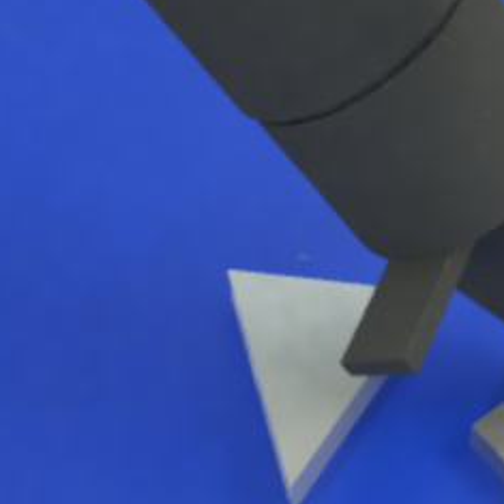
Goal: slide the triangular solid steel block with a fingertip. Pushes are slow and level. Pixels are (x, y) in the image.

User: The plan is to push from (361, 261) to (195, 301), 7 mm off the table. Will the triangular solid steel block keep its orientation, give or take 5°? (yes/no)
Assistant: no
